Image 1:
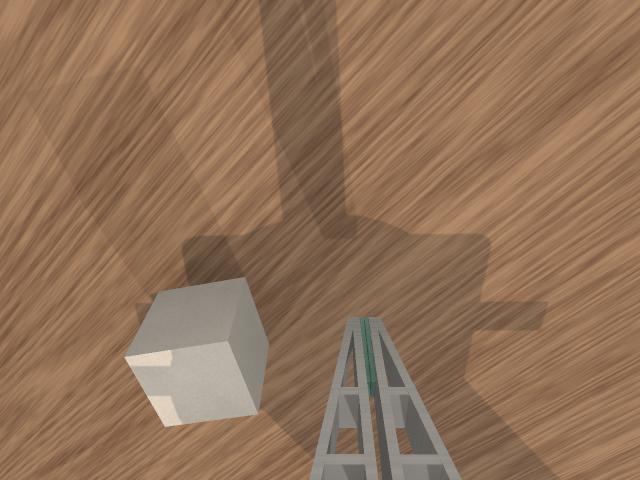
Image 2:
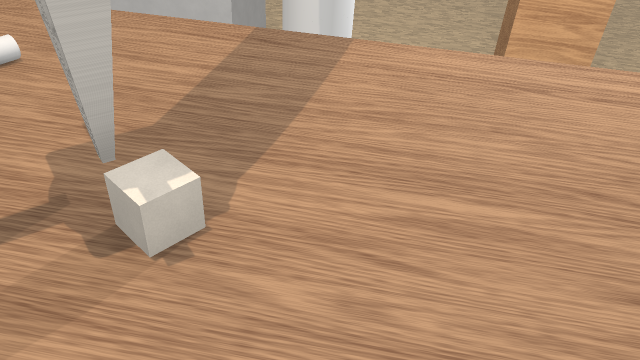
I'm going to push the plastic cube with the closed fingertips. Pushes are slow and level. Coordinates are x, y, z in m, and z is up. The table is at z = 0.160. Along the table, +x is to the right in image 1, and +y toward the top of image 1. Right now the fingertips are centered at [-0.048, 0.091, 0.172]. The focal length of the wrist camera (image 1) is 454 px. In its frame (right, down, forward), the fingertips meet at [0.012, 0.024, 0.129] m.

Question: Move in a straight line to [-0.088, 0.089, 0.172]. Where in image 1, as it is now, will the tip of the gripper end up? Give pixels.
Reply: [224, 330]

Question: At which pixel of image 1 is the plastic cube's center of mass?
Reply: [206, 349]

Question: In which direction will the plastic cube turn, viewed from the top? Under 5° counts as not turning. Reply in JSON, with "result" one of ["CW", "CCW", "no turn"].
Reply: {"result": "CCW"}

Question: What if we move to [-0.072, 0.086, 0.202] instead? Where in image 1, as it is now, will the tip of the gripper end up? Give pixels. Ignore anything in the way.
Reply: [267, 430]

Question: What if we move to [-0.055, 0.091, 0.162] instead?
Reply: [339, 303]

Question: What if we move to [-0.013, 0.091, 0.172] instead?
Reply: [488, 325]
